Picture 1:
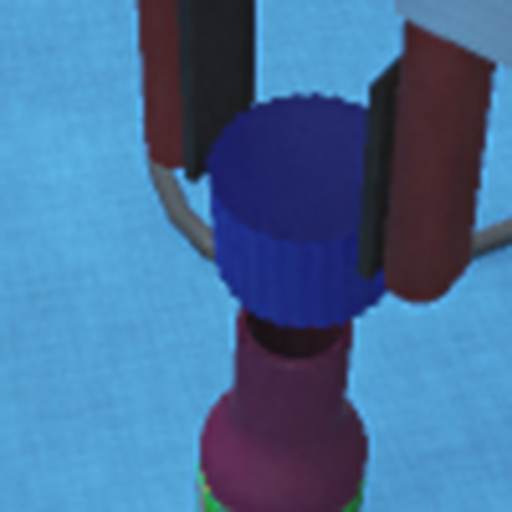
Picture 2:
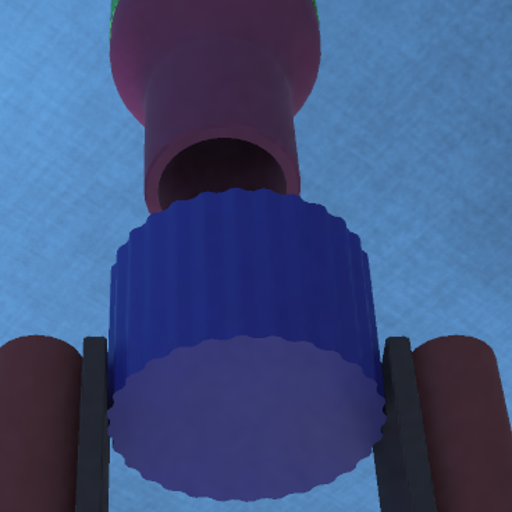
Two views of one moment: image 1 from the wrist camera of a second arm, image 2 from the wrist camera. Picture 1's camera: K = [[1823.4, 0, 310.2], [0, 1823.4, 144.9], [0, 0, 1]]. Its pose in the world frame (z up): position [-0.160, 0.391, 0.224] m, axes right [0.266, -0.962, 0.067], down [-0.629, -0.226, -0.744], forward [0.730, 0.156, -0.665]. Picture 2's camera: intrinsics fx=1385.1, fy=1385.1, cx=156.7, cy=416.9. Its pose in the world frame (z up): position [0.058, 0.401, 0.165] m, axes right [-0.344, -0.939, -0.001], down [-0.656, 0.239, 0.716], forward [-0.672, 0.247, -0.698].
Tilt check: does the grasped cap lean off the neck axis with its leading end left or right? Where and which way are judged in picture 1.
right

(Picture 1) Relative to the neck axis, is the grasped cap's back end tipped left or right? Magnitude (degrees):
left, 4 degrees
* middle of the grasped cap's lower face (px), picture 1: (309, 251)

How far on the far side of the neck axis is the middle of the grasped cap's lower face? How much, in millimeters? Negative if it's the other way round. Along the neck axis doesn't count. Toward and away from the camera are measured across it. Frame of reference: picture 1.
-0.6

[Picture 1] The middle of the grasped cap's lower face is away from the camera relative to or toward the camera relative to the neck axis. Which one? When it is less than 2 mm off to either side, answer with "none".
none
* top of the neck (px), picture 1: (295, 321)
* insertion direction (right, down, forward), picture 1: [-0.07, 0.74, 0.67]

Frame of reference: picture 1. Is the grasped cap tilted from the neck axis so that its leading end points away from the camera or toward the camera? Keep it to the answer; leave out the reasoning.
away

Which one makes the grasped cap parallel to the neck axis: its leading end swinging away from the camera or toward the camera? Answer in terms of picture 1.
toward
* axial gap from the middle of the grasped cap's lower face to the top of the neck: 12.6 mm
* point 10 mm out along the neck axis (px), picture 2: (225, 262)
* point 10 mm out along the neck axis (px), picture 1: (300, 262)
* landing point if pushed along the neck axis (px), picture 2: (234, 192)
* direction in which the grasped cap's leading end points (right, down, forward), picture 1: [0.01, 0.67, 0.74]
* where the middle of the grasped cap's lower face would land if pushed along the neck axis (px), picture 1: (302, 326)
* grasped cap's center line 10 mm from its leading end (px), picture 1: (308, 194)
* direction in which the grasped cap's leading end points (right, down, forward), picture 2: [0.00, -0.80, 0.60]
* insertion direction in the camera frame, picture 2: [0.00, -0.72, 0.70]
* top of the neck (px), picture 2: (222, 191)
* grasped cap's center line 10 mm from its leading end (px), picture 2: (243, 375)
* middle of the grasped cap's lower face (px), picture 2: (239, 282)

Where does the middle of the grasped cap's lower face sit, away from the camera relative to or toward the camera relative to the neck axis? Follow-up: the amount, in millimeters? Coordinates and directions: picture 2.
away, 0.1 mm
